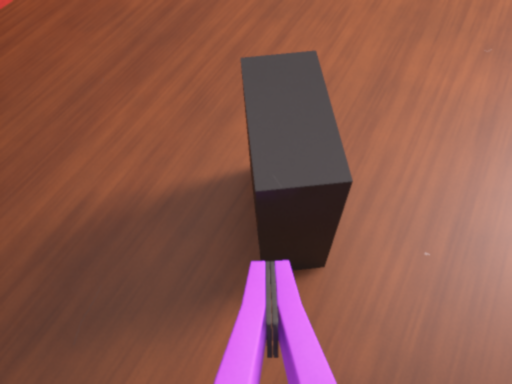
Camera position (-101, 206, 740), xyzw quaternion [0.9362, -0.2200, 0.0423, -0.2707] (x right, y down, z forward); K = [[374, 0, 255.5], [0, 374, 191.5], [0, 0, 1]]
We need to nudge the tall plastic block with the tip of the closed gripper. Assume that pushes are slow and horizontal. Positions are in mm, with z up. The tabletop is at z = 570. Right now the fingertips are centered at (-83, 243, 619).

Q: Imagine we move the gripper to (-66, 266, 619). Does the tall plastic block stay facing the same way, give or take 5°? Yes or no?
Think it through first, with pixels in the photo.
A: The push goes from (270, 276) to (283, 203).
In the photo, it goes mostly up.
The center of mass is at (286, 172). Projected to the push's height, it's at (287, 155).
The push's line passes through the center of mass.
Pushing up, through the center of mass, slides it with almost no turn.
Answer: Yes
